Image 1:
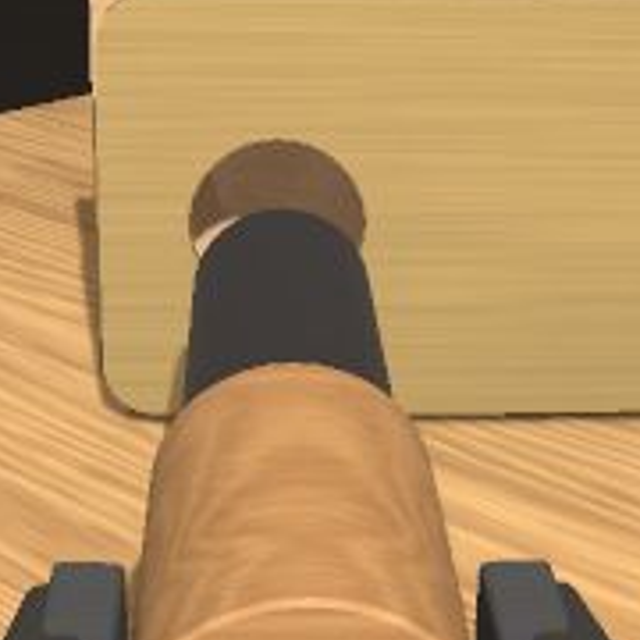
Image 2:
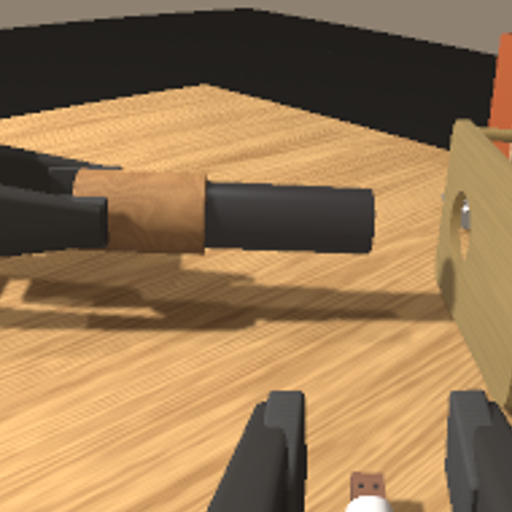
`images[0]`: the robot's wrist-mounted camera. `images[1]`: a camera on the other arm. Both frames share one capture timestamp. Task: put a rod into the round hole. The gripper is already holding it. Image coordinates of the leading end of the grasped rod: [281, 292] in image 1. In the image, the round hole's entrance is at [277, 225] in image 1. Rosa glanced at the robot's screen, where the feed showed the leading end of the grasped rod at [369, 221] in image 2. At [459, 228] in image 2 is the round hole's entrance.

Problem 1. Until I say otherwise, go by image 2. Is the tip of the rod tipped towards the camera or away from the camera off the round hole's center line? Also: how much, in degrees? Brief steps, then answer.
If it were straight, the rod would be seen about 80° from end-on
It's seen about 80° from end-on
Its back end leans 80 - 80 = 0°
So: 0°

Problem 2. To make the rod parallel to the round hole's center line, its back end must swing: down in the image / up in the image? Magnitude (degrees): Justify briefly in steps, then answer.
Tip at [369, 221]
50 mm back along its center line: [226, 215]
If it were straight, that would be at [226, 215]
The difference has a component of 0.0 px up in the image
At about 2.89 px/mm, that's 0.0 / 2.89 = 0.0 mm
Its back end leans asin(0.0 / 50) = 0° that way
So: 0°

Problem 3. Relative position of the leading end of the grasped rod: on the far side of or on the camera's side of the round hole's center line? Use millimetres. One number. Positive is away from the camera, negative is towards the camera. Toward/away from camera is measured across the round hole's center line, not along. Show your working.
Image 2: tip at [369, 221], round hole at [459, 228]
Image 1: tip at [281, 292], round hole at [277, 225]
Let g be the gap along the axis, d the offset away from image 2's camera, and s the offset downward in image 2
s ≈ -1.2 mm
In image 2 it looks 31.8 mm out along the axis: 0.96 g + 0.27 d = 31.8
In image 1 it looks 0.1 mm across the axis (right is positive): -0.95 d + 0.31 s = 0.1
Solving: g = 33.3 mm, d = -0.5 mm
So: -0.5
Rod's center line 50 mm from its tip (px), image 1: [290, 459]
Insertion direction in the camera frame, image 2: [0.99, 0.04, 0.14]
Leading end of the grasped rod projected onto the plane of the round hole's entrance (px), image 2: [460, 225]
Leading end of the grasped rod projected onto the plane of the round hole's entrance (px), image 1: [277, 216]
